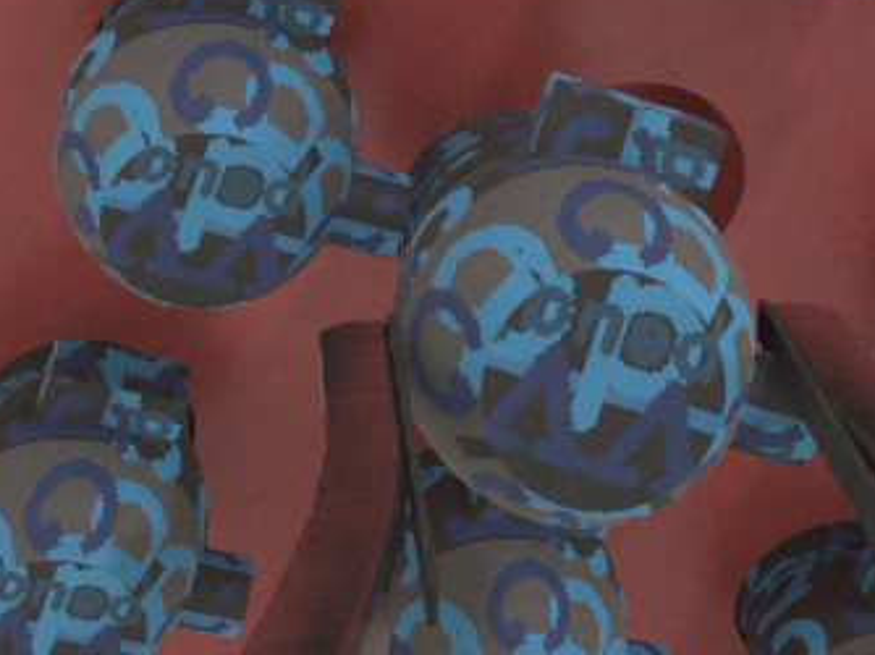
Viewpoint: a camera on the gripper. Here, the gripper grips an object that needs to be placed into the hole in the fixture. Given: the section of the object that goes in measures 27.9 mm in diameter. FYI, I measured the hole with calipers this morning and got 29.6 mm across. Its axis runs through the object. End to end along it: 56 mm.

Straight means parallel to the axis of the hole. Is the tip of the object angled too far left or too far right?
Too far left
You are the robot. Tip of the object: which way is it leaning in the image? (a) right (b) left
b
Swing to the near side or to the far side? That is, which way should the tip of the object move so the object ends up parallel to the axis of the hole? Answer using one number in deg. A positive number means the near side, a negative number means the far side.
18
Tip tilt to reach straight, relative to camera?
18° toward the camera.
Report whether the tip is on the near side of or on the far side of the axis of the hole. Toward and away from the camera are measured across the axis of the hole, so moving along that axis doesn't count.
near side
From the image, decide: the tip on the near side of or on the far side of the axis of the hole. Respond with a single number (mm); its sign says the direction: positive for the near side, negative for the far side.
8.1
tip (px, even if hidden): (509, 221)
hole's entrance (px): (632, 184)
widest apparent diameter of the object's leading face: 220 px
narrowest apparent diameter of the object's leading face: 215 px
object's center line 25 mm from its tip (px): (544, 283)
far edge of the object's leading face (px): (548, 322)
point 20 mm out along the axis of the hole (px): (671, 277)
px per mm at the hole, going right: 7.8
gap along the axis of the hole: 11.0 mm
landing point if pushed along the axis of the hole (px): (496, 172)
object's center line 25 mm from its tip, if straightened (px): (546, 355)
